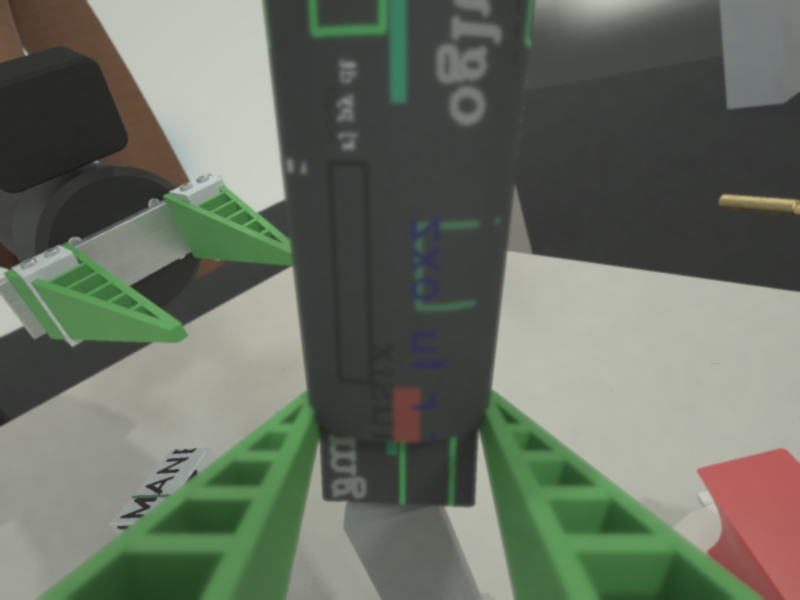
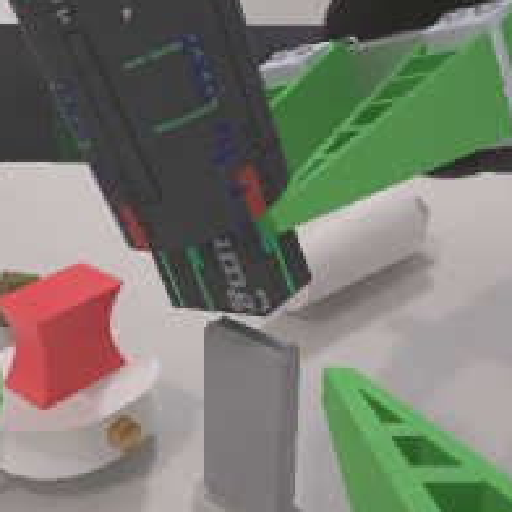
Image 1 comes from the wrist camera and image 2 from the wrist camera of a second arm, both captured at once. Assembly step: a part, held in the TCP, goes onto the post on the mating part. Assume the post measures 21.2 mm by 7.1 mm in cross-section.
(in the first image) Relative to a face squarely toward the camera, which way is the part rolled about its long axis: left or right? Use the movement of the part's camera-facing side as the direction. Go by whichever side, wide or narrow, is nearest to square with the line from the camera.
Left

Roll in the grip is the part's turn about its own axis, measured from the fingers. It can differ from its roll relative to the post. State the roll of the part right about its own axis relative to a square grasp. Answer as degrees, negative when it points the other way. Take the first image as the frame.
-4

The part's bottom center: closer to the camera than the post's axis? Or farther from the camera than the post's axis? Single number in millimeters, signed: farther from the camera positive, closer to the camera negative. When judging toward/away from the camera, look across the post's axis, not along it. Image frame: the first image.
-4.0

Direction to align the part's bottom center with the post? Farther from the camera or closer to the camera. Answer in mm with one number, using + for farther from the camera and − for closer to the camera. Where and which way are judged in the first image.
+4.0

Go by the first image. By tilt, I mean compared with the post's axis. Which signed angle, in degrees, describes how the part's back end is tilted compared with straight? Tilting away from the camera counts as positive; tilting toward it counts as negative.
+3°

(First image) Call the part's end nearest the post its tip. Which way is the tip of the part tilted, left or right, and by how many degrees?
Left, 20 degrees

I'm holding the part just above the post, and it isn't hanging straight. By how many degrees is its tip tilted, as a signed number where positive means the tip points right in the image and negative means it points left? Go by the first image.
-20°

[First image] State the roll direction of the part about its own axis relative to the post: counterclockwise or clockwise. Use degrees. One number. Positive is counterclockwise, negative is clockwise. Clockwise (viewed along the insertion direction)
-4

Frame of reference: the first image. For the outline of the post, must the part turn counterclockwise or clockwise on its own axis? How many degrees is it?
4 degrees counterclockwise

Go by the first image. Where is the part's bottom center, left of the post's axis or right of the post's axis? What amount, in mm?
4.2 mm right
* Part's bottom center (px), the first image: (400, 480)
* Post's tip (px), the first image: (387, 499)
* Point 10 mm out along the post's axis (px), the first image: (371, 465)
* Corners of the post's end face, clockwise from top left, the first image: (345, 500), (429, 477), (431, 497), (343, 521)
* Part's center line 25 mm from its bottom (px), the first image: (400, 369)
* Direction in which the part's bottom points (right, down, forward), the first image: [0.00, 0.96, 0.28]
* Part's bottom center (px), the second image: (240, 294)
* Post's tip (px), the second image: (251, 332)
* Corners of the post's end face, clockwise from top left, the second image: (206, 322), (223, 312), (297, 343), (281, 354)
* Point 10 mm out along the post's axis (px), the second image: (251, 290)
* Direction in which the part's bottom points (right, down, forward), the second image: [0.36, 0.89, 0.27]
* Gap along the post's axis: 6.4 mm
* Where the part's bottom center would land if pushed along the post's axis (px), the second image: (240, 319)
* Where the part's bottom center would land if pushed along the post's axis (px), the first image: (410, 502)
